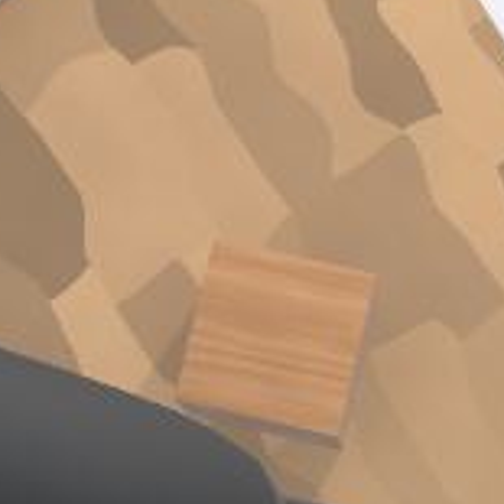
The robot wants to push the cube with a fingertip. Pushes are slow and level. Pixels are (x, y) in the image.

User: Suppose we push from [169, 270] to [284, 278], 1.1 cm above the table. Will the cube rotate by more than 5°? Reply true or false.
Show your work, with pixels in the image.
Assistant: In the image, it goes mostly right.
The center of mass is at [279, 346]. Projected to the push's height, it's at [282, 352].
The push's line passes above the center of mass.
Pushing right, above the center of mass, turns it clockwise.
Answer: true
